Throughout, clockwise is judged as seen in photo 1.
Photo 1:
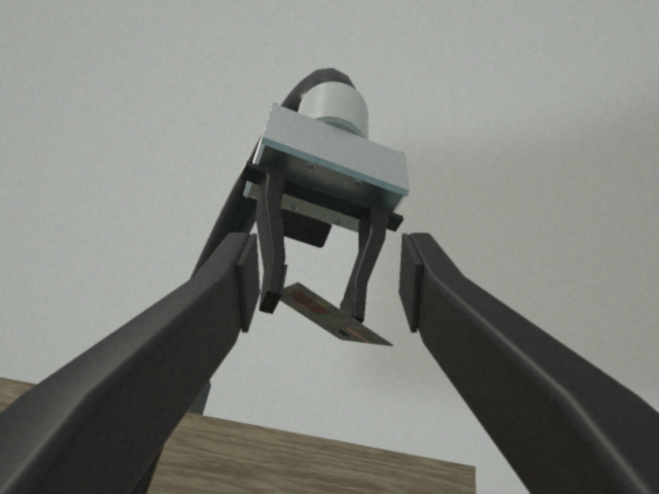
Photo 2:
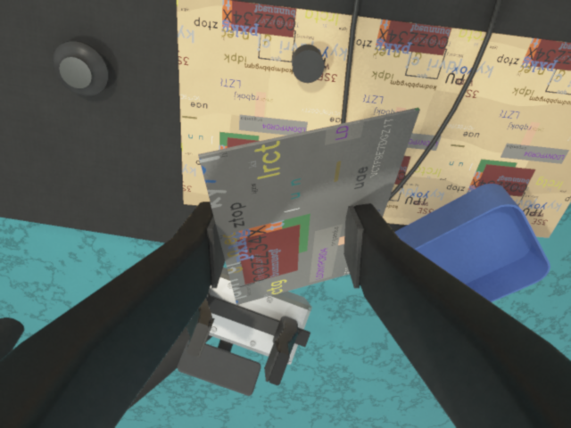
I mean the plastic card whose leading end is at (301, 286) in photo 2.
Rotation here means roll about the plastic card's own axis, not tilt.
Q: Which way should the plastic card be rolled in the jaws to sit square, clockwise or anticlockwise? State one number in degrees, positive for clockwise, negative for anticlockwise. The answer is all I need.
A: -17

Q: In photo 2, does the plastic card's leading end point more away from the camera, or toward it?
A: away

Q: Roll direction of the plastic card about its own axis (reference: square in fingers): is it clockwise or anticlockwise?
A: clockwise
